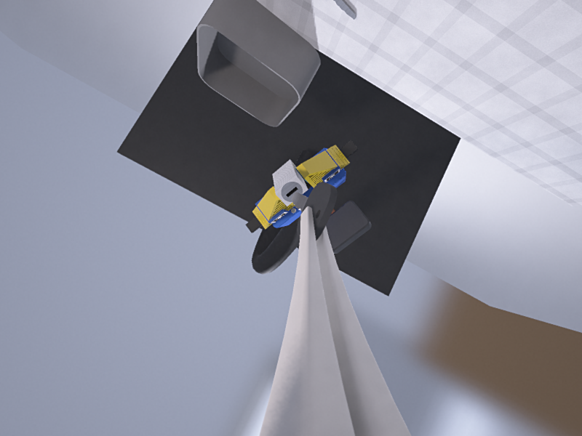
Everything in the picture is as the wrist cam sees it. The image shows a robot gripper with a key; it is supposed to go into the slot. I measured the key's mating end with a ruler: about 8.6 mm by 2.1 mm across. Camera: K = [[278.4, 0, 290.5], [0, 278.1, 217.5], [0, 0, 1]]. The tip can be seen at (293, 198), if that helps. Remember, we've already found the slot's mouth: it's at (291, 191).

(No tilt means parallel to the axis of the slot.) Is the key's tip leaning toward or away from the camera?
It's leaning away from the camera.

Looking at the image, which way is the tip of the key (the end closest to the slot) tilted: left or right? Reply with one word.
left

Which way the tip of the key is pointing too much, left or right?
It points too much to the left.

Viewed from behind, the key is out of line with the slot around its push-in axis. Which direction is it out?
Counterclockwise

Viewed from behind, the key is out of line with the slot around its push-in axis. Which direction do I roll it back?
Clockwise

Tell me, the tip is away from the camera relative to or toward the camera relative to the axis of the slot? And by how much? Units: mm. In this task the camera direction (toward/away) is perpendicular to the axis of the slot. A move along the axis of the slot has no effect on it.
toward, 2 mm

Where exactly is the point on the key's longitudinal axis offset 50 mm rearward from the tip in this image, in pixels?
(318, 213)

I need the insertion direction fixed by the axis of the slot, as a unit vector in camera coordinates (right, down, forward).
[-0.11, -0.45, 0.89]

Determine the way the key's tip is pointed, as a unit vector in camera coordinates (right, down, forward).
[-0.21, -0.21, 0.96]

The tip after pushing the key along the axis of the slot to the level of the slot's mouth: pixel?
(291, 189)
